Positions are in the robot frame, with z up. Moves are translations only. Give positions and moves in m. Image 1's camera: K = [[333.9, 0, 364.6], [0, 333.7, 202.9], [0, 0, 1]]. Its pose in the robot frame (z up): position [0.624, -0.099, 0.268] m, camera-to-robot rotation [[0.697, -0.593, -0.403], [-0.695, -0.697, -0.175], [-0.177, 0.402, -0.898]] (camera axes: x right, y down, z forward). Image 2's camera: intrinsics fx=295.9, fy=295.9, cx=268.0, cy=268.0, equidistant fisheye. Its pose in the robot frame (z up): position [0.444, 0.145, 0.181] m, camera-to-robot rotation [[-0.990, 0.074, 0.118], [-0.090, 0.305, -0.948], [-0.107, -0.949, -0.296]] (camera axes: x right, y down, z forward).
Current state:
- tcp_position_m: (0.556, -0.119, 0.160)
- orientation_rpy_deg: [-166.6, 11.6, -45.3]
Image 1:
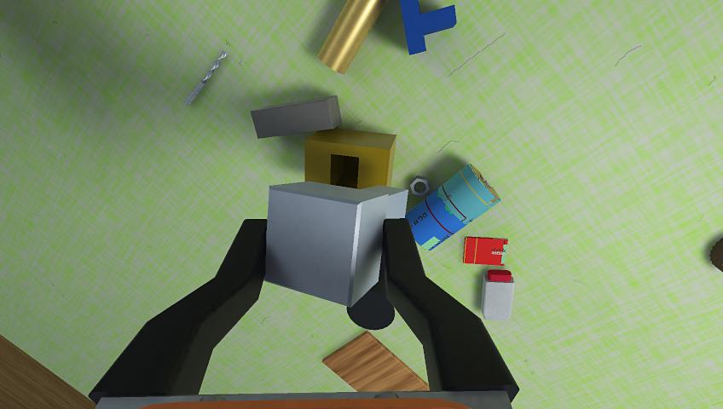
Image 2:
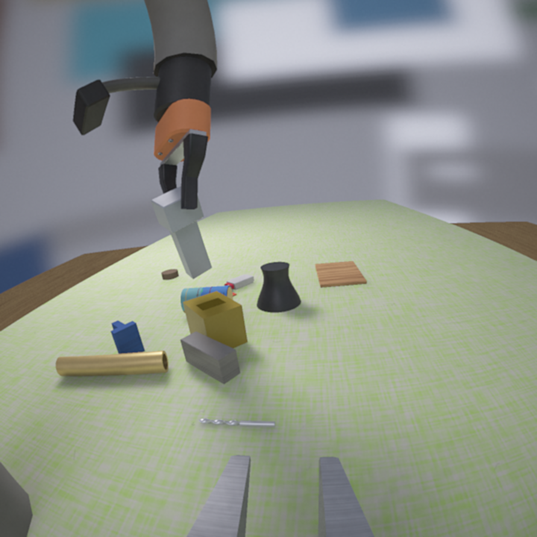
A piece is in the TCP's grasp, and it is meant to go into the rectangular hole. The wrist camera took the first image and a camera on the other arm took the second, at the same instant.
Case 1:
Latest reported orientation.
[-166.6, 11.6, -45.3]
